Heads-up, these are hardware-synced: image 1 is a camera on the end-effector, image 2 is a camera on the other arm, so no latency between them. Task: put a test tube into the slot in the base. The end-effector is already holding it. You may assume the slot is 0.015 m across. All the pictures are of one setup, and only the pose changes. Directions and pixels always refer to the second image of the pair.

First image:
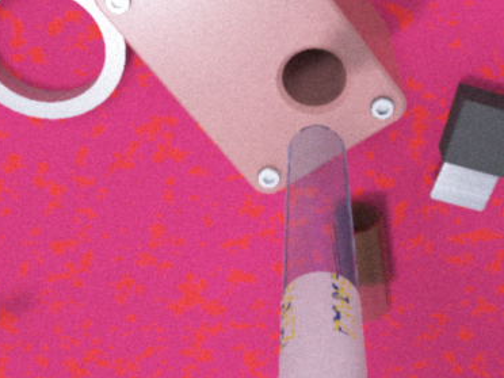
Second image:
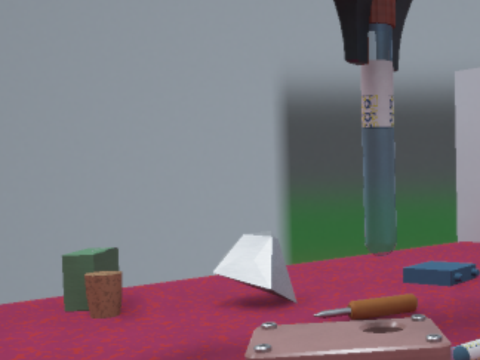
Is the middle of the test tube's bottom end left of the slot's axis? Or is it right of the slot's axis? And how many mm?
0 mm
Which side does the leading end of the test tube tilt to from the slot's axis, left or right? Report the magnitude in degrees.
0°
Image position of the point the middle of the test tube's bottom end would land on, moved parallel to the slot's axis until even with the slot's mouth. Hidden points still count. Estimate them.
(382, 327)

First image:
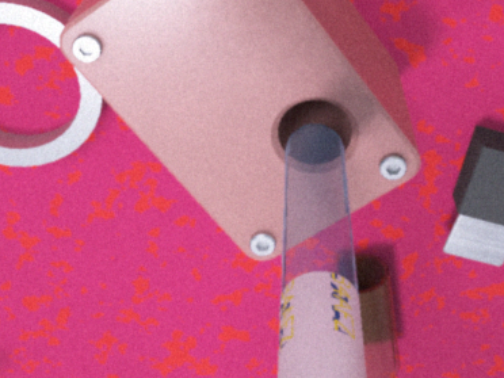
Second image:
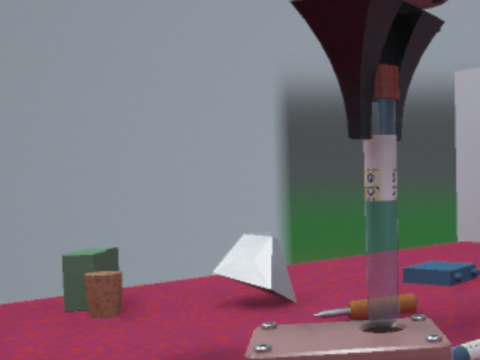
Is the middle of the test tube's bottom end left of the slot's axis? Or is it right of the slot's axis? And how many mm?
0 mm
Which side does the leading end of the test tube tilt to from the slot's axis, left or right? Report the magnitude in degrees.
0°
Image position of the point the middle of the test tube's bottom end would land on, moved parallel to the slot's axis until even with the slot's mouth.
(383, 327)

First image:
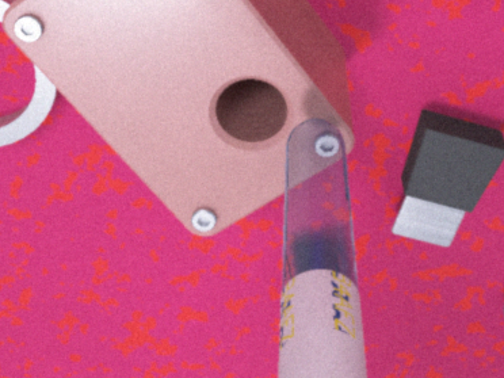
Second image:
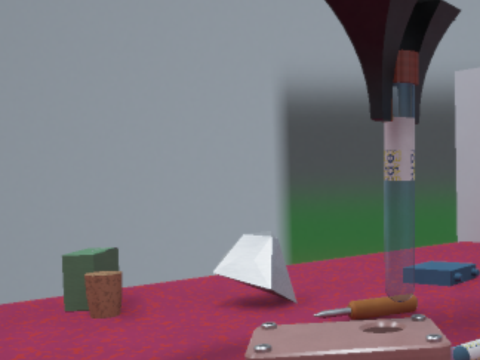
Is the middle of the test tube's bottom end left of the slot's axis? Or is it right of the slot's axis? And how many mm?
Right, 7 mm
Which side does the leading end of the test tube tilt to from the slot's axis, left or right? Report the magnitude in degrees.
Left, 1°
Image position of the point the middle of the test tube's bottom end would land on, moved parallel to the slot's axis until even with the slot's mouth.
(400, 320)

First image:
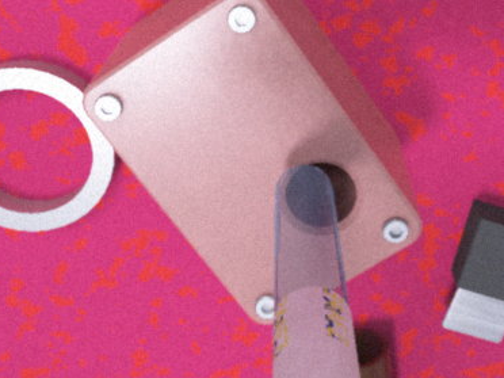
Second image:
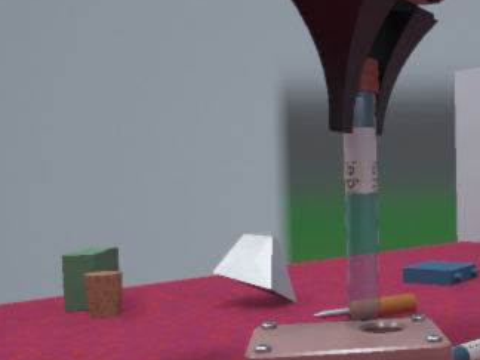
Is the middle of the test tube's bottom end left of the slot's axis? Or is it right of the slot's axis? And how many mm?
Left, 6 mm
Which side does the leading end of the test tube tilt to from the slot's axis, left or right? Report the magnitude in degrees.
0°
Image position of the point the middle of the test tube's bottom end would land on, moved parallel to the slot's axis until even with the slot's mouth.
(364, 328)
